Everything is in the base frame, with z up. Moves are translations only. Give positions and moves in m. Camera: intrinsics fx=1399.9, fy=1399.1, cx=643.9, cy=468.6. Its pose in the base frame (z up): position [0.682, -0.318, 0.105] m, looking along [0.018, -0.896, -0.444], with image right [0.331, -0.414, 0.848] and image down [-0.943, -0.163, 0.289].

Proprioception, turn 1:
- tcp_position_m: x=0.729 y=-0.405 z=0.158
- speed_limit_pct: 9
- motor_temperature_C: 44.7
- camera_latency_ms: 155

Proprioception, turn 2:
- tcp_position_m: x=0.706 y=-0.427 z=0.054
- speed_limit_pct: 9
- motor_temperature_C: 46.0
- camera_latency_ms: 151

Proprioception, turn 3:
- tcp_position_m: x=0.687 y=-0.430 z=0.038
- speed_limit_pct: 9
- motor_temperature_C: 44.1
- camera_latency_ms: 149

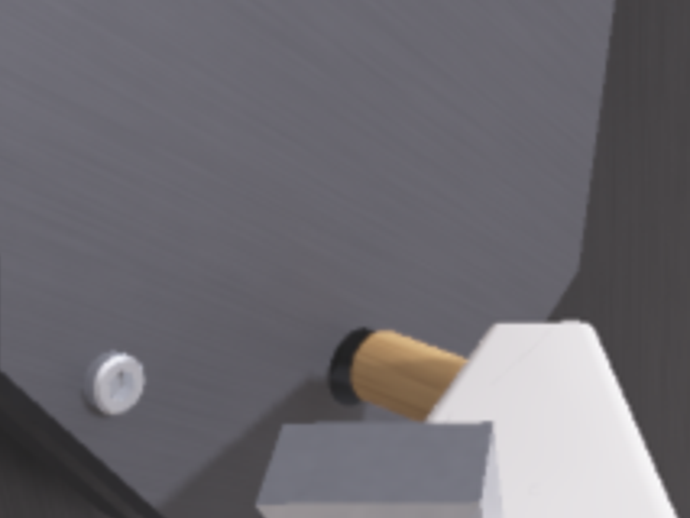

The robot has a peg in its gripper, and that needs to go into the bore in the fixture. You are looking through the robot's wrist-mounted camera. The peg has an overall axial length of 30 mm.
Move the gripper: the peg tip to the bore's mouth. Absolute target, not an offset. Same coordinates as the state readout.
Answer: x=0.686 y=-0.431 z=0.036
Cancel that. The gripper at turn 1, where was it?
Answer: x=0.729 y=-0.405 z=0.158
